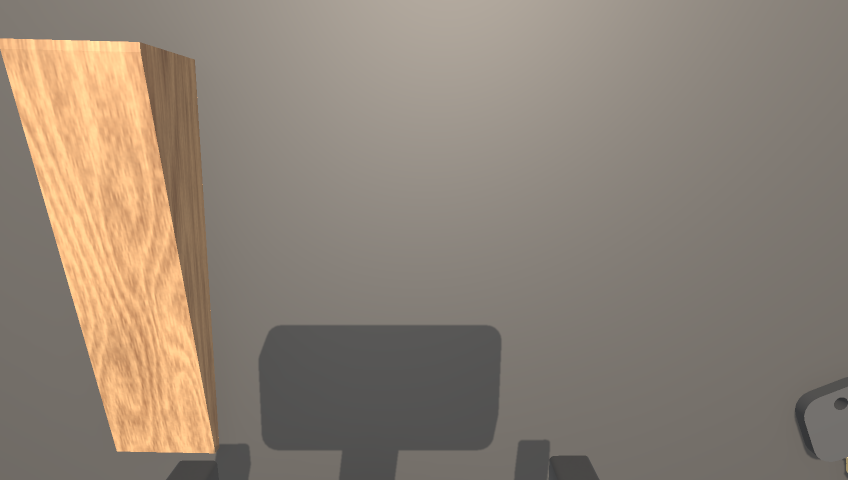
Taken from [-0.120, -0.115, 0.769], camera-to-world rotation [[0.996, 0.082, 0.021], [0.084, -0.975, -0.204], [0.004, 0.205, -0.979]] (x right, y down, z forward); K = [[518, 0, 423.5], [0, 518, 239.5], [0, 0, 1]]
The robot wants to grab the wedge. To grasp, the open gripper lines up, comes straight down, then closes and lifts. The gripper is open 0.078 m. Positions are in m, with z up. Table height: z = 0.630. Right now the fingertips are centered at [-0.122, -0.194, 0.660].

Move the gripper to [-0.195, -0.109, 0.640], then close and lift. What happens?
It's held firmly, and lifts cleanly.
